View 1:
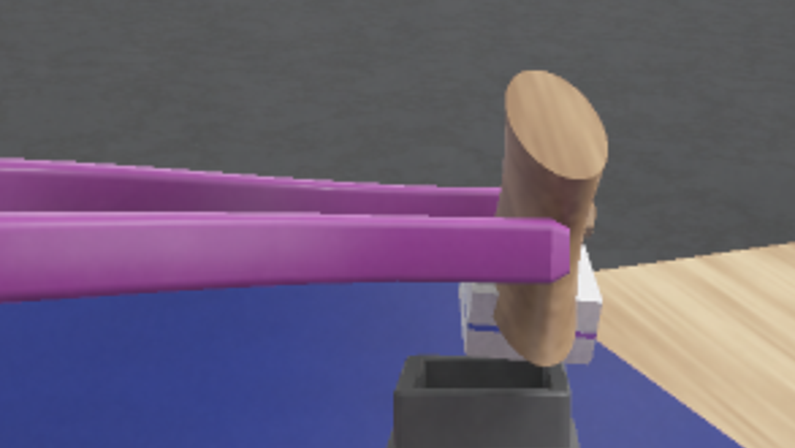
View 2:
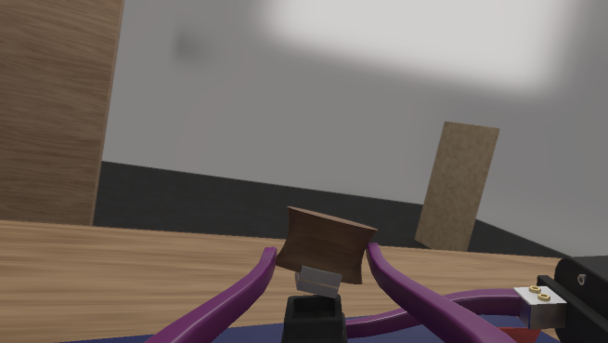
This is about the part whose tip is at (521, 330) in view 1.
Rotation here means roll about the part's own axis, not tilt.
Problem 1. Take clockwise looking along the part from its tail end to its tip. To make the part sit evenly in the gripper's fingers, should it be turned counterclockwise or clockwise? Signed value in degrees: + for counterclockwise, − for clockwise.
-7

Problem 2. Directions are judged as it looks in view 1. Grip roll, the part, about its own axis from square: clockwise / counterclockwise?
counterclockwise

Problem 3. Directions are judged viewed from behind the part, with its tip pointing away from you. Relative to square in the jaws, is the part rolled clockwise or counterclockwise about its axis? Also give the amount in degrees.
counterclockwise, 7°

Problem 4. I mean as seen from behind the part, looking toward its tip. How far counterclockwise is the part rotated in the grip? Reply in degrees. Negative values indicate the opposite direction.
7

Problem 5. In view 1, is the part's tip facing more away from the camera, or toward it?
away
